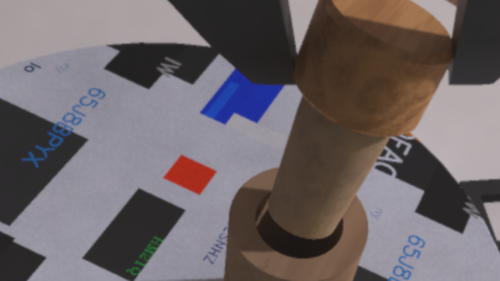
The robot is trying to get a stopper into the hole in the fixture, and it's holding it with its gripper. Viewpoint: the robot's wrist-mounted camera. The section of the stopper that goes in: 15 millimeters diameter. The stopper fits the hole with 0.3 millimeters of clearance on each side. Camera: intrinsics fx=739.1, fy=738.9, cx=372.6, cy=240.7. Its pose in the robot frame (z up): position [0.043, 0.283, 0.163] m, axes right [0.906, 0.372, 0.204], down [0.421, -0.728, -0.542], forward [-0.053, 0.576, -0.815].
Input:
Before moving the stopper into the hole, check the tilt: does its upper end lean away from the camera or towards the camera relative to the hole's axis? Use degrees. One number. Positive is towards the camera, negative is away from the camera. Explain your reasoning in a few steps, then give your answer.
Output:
If it were straight, the stopper would be seen about 36° from end-on
It's seen about 53° from end-on
Its upper end leans 53 - 36 = 17° away from the camera, so its lower end points towards the camera
Answer: -17

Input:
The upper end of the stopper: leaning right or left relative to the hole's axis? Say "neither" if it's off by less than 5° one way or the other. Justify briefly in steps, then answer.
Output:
Lower end at (302, 213)
30 mm back along its center line: (368, 67)
If it were straight, that would be at (329, 91)
The difference has a component of 34.5 px right
At about 6.93 px/mm, that's 34.5 / 6.93 = 5.0 mm
Its upper end leans asin(5.0 / 30) = 10° that way, so its lower end points left
Answer: Right

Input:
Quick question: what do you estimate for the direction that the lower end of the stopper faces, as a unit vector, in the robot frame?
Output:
[-0.09, -0.31, -0.95]

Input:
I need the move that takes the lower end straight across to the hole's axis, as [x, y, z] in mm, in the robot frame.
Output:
[-0.1, -0.1, 0.0]

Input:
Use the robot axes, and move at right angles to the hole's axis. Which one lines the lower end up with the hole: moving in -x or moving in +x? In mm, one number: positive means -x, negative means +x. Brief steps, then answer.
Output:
Move right ≈ -0.1 mm, along [0.96, 0.26, 0.00]
Move away from the camera ≈ -0.1 mm, along [-0.26, 0.96, 0.00]
x: -0.1 × 0.96 + -0.1 × -0.26 = -0.1 mm
Answer: +0.1

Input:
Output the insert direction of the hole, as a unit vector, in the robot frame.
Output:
[0.00, 0.00, -1.00]

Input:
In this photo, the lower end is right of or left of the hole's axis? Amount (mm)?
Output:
0.1 mm right
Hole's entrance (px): (299, 220)
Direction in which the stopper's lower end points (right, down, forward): [-0.39, 0.70, 0.60]
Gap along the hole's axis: 2.2 mm
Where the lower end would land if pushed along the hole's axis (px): (300, 220)
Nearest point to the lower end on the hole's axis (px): (301, 213)
